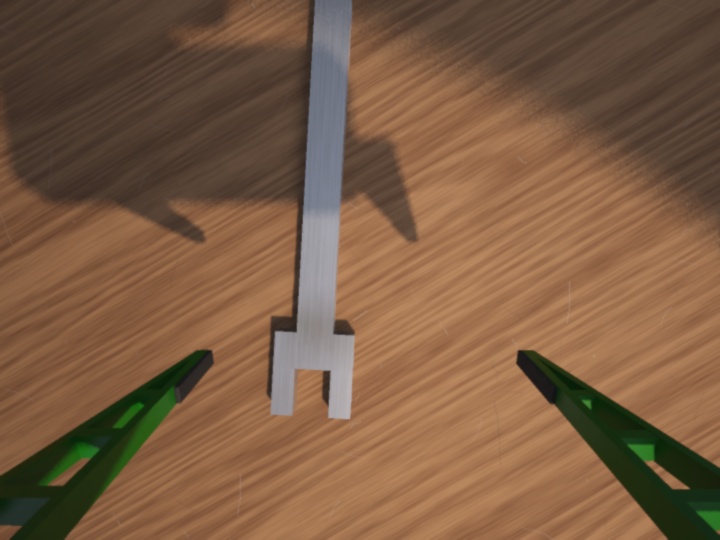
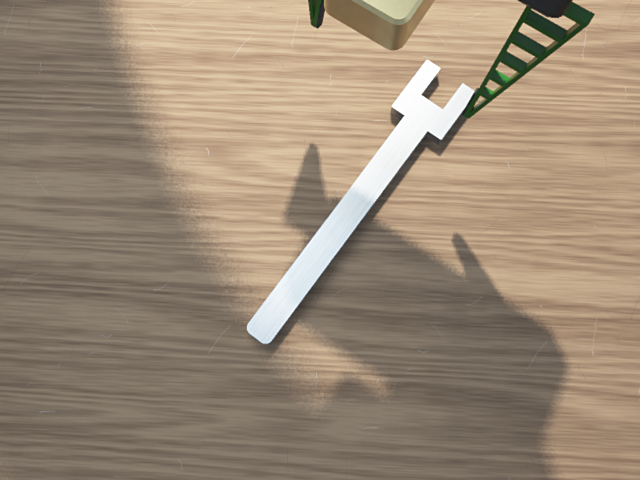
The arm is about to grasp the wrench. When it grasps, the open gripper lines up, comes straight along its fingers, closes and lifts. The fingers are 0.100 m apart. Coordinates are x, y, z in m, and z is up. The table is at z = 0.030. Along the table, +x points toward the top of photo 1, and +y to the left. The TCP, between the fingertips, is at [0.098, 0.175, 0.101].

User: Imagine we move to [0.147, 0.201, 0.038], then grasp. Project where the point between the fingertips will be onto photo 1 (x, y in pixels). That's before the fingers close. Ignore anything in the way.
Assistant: [315, 231]

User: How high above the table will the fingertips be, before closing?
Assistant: 0.008 m

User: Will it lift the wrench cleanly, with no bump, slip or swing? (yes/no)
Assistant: yes

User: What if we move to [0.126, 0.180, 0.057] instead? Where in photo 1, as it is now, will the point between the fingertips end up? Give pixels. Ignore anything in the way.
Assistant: [354, 272]
